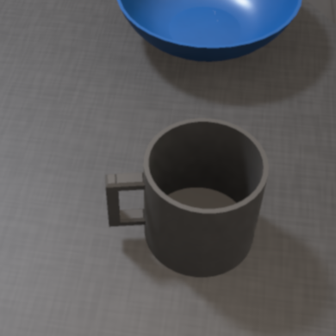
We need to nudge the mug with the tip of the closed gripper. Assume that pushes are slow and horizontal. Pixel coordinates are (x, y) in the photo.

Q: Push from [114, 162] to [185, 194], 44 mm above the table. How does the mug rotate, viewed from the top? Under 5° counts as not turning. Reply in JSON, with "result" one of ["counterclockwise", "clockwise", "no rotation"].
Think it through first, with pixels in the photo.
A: In the photo, it goes mostly right.
The center of mass is at [193, 204]. Projected to the push's height, it's at [194, 197].
The push's line passes through the center of mass.
Pushing right, through the center of mass, slides it with almost no turn.
Answer: {"result": "no rotation"}
